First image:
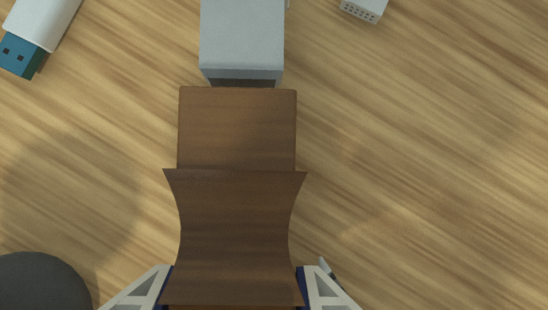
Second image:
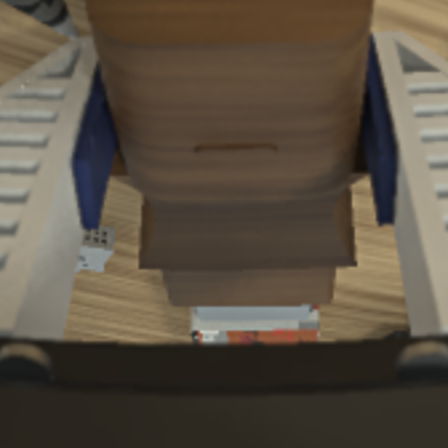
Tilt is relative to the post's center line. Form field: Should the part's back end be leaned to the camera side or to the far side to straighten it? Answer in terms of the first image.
The back end should be leaned 2° to the camera side.

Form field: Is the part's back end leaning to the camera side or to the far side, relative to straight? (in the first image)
The back end leans 2° to the far side.

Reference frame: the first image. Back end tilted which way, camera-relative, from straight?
Away from the camera.

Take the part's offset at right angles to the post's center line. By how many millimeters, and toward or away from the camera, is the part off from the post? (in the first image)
4 mm toward the camera.

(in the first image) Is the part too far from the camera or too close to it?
Too close to the camera, by 4 mm.

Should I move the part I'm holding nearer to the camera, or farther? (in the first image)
I should move it farther.
